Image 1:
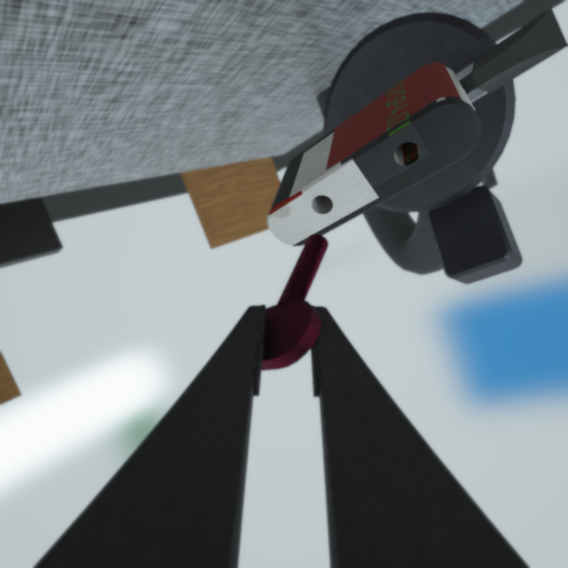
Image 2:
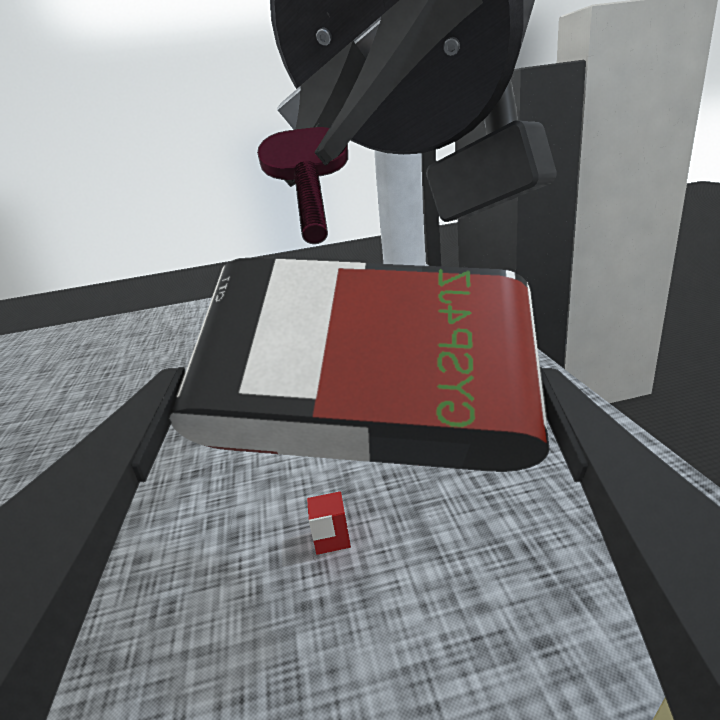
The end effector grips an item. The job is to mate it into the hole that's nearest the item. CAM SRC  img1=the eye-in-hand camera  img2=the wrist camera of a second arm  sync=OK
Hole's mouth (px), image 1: (322, 204)
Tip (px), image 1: (318, 241)
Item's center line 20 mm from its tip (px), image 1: (292, 298)
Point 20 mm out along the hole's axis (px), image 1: (313, 246)
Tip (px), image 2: (314, 234)
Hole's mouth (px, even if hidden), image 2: (315, 289)
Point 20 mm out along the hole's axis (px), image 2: (328, 224)
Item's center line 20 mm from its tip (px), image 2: (307, 178)
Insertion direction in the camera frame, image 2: [-0.10, 0.83, -0.55]
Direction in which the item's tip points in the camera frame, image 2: [0.15, 0.82, -0.55]
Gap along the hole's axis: 13.1 mm
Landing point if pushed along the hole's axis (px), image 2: (305, 278)
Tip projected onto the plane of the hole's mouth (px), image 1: (323, 215)
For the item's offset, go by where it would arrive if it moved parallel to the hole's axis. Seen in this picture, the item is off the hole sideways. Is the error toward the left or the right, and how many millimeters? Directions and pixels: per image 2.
Toward the left, 2.5 mm
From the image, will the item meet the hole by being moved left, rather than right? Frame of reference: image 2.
No
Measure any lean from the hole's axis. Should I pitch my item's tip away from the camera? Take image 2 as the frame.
Yes.
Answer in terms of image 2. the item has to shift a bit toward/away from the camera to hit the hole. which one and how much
away, 2.5 mm
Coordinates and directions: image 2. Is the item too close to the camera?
Yes.
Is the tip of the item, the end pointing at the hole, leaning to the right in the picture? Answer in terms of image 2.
Yes
